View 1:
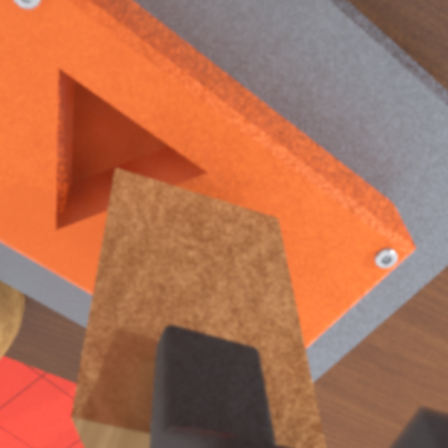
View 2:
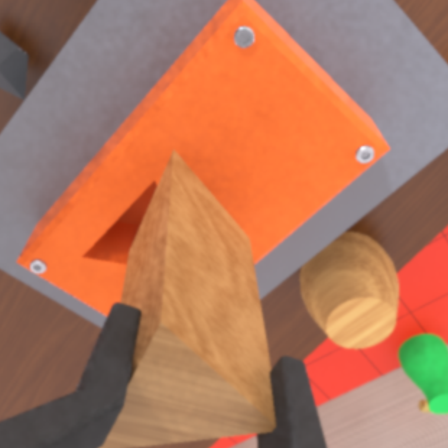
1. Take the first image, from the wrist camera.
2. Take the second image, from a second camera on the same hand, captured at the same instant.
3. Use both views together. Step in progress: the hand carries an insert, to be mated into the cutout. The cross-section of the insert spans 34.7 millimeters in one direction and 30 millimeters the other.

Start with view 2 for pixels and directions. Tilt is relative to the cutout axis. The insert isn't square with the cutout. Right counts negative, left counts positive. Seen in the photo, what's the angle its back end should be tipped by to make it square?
3°

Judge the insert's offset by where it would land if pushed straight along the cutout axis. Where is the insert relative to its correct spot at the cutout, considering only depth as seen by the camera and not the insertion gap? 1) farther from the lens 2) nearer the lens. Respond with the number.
2

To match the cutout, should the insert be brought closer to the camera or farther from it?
Farther

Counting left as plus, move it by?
10 mm

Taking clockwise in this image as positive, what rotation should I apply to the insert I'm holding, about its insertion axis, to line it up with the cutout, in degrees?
+18°

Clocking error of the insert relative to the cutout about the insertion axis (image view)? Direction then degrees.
CCW 18 deg

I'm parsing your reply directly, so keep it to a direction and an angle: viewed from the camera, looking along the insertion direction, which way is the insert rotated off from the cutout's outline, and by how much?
counterclockwise 18°
